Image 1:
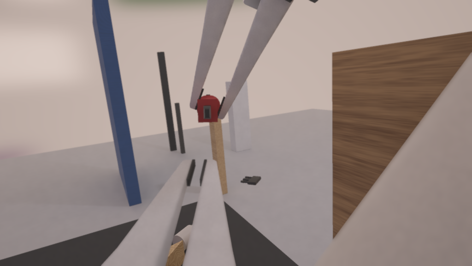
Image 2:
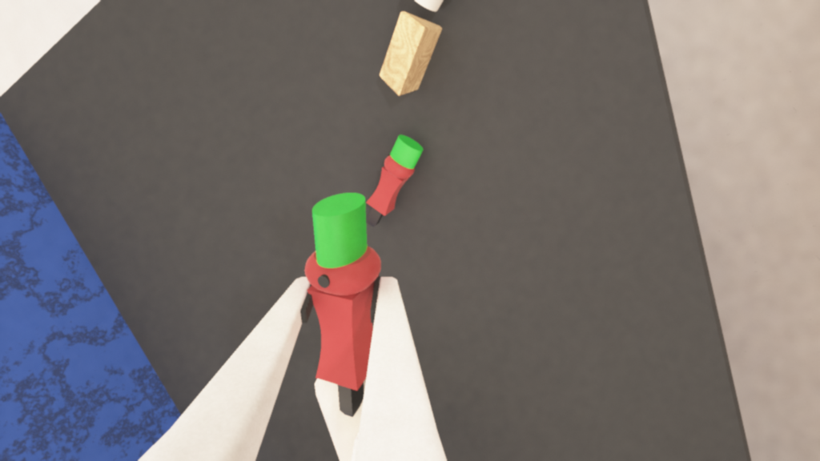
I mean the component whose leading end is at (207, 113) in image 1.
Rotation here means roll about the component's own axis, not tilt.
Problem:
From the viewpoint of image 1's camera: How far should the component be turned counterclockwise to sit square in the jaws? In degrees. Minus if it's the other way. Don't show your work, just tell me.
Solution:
-21.9
